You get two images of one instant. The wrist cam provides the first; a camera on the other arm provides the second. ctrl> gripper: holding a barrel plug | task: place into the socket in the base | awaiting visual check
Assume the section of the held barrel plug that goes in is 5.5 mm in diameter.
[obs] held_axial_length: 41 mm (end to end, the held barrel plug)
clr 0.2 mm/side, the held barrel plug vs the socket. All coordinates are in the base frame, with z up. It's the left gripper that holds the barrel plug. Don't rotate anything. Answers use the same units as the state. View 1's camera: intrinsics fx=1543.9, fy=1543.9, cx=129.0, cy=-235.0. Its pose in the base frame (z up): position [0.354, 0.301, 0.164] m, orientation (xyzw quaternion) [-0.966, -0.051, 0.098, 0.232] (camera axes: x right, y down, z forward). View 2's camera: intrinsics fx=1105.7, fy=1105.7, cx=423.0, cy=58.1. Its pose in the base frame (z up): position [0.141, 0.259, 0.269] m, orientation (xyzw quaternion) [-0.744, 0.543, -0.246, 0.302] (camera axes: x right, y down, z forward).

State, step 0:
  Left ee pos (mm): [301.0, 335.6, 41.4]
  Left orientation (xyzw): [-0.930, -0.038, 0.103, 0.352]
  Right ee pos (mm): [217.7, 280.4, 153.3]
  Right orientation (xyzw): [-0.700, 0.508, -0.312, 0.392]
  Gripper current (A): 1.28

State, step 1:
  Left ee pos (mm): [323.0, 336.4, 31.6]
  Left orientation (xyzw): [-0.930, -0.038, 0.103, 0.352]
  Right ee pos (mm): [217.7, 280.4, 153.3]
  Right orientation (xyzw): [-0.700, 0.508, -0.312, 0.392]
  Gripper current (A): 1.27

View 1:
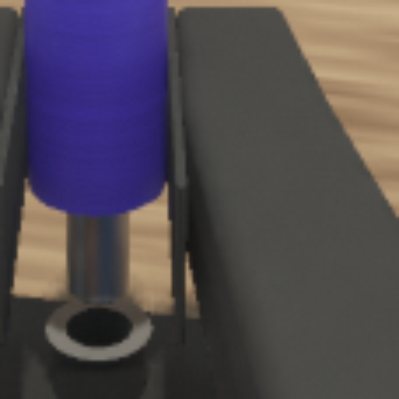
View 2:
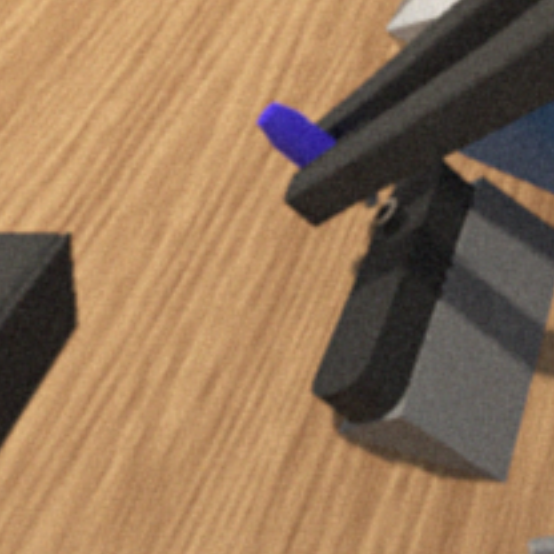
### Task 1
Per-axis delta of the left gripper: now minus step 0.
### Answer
[22.0, 0.8, -9.8]

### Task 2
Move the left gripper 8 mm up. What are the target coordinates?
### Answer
[323.0, 336.4, 39.6]
